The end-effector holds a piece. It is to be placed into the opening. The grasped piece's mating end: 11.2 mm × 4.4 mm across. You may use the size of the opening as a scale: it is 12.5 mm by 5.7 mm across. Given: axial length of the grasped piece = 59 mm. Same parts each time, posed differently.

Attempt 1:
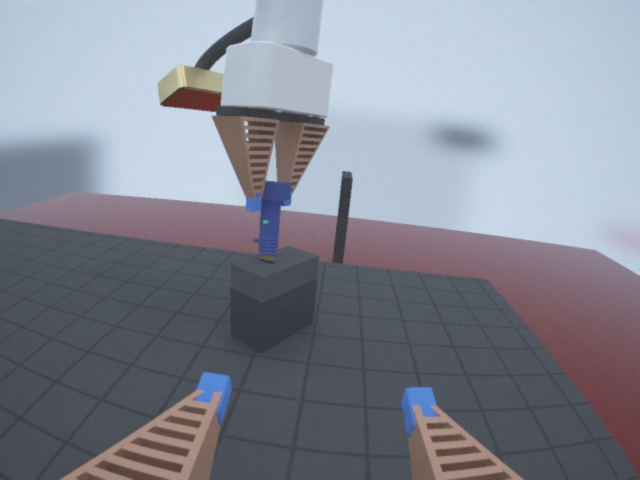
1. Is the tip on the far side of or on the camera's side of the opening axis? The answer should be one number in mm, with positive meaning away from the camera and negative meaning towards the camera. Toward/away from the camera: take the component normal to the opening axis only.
0.1

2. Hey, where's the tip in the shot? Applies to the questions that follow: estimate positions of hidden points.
[267, 259]

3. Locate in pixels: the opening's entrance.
[267, 261]

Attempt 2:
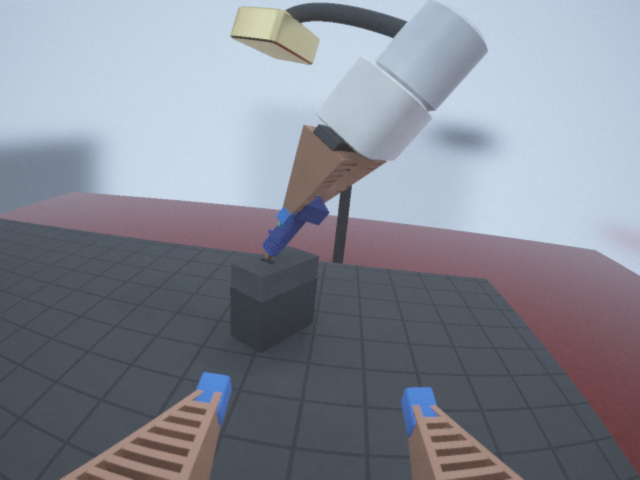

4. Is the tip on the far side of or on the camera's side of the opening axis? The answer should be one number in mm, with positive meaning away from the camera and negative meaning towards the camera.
-1.2

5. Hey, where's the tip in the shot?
[266, 254]

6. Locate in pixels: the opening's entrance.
[267, 261]

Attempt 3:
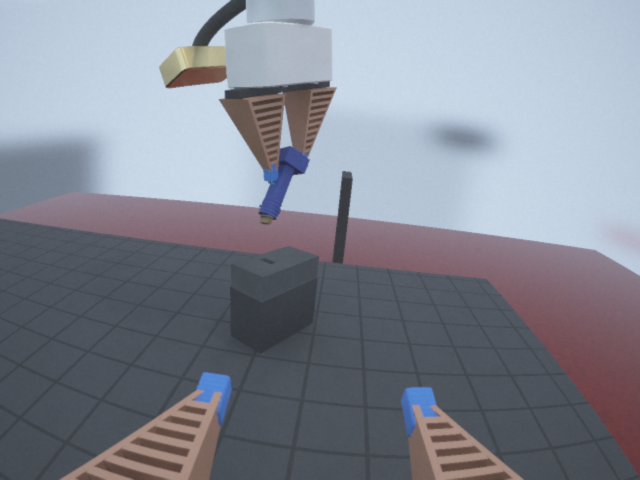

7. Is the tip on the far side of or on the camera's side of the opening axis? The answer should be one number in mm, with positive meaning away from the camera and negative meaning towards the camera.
-0.2

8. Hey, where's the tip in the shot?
[264, 223]

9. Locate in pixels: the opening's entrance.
[267, 261]

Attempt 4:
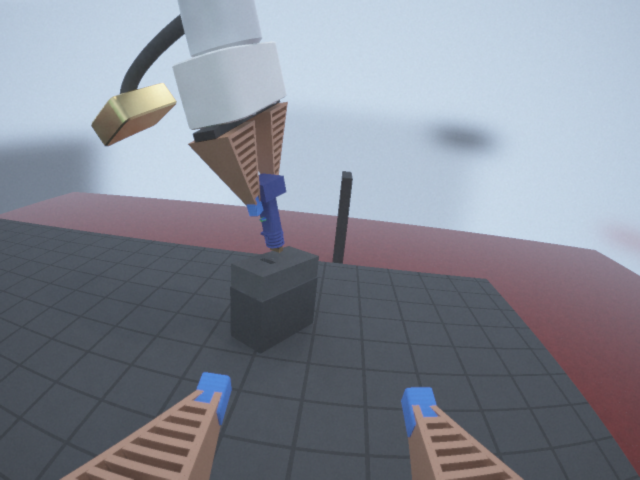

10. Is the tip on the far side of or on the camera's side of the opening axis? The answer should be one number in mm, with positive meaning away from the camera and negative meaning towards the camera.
9.1

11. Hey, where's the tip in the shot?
[276, 250]

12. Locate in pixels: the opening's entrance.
[267, 261]

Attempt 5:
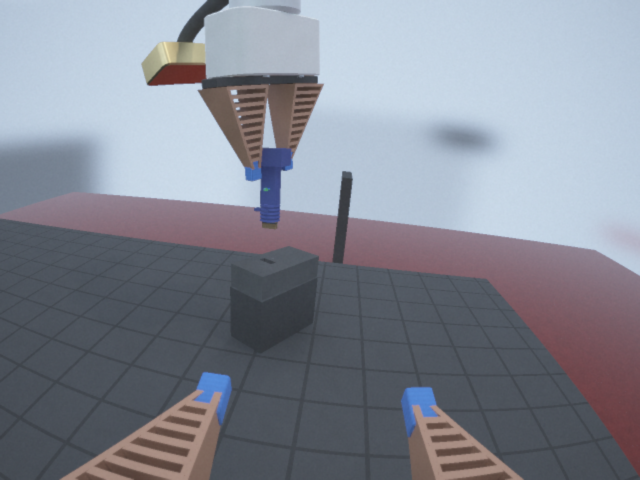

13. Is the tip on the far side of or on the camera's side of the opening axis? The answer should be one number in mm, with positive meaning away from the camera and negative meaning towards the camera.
-0.4

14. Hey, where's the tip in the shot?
[269, 228]

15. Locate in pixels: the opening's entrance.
[267, 261]

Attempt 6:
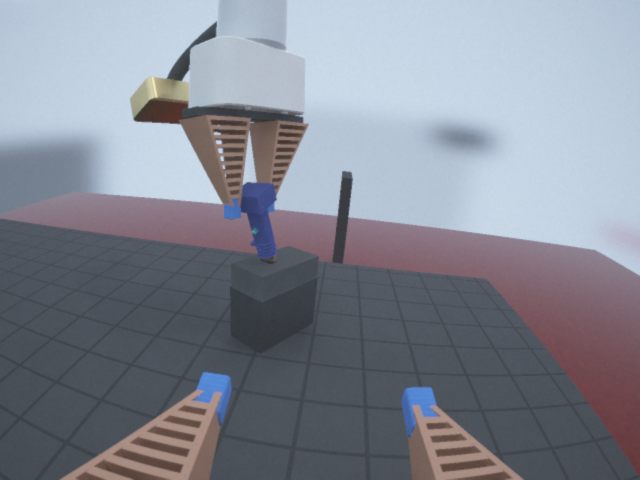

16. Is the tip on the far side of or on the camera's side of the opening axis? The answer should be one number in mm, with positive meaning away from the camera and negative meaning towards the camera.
-1.2

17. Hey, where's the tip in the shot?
[269, 259]

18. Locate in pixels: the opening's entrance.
[267, 261]
